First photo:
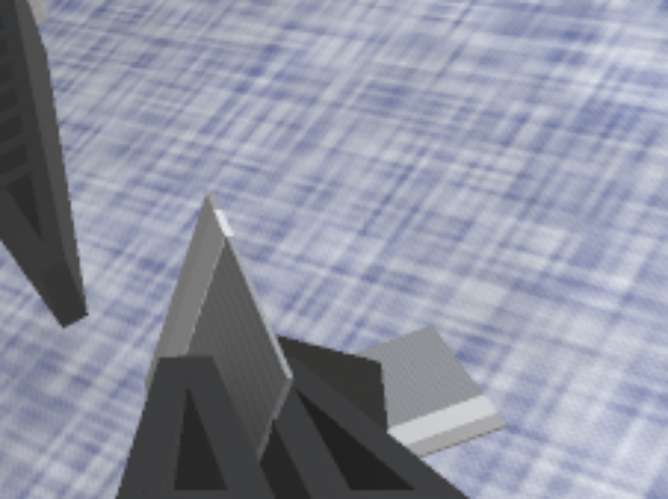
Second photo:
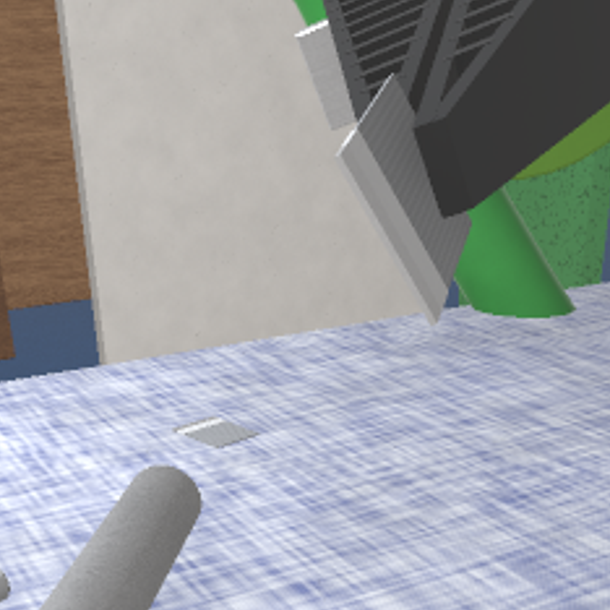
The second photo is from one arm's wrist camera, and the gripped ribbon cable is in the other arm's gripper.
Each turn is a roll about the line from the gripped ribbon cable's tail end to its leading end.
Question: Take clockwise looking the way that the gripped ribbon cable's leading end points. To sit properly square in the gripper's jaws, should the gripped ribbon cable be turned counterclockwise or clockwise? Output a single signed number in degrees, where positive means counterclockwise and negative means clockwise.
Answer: 10

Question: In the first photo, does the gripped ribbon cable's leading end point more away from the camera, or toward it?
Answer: away

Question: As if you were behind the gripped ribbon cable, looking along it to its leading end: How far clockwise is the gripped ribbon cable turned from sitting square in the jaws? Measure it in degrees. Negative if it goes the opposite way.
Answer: 10

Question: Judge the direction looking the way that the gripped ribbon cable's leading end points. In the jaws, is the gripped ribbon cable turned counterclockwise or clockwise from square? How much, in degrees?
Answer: clockwise, 10°
